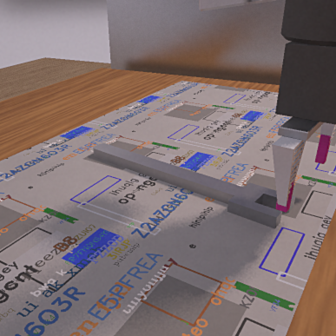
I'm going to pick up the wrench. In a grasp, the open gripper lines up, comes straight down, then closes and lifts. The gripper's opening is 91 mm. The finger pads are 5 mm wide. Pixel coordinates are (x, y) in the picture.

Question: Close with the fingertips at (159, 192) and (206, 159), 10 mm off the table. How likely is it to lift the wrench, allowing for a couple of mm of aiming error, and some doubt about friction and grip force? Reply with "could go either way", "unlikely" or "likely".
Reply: could go either way
